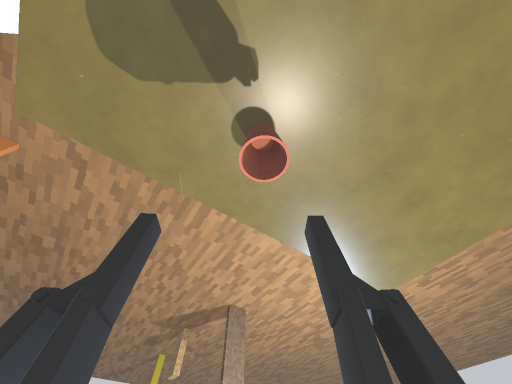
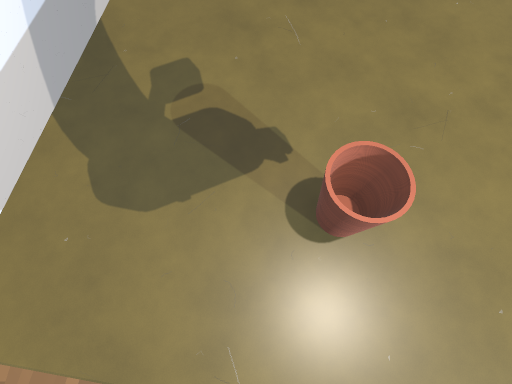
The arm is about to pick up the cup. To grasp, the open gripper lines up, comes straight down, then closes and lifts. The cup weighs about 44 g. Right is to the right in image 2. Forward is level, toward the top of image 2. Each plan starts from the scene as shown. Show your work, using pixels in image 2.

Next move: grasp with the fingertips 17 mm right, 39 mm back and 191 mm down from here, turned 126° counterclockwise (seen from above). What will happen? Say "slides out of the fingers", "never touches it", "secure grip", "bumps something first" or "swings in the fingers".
Open fingertips: [287, 198] and [378, 247]
Their height above the table: 39 mm
Way in: clear.
The fingers overlap it by 41 mm from their tips.
They meet a corner or a slope.
That's too steep for friction to hold.
Answer: slides out of the fingers

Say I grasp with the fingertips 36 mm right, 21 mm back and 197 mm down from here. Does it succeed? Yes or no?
Open fingertips: [307, 222] and [389, 186]
Their height above the table: 33 mm
Way in: clear.
The fingers overlap it by 47 mm from their tips.
Width at the pads: 62 mm
Once gripped, the pads press on it head-on.
Weight: about 44 g
Center of mass: [351, 200], 1 mm horizontally from the middle of where it's gripped
The pads can hold that.
Answer: Yes

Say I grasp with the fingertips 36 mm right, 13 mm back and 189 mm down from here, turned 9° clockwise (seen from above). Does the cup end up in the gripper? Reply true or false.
Open fingertips: [306, 203] and [396, 180]
Their height above the table: 41 mm
Way in: clear.
The fingers overlap it by 39 mm from their tips.
Width at the pads: 61 mm
Once gripped, the pads press on it head-on.
Weight: about 44 g
Center of mass: [351, 200], 6 mm horizontally from the middle of where it's gripped
The pads can hold that.
Answer: true

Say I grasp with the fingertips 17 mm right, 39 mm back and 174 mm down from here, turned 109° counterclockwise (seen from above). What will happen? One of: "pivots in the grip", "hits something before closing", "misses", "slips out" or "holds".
Open fingertips: [297, 180] and [379, 255]
Their height above the table: 56 mm
Way in: clear.
The fingers overlap it by 24 mm from their tips.
They meet a corner or a slope.
That's too steep for friction to hold.
Answer: slips out
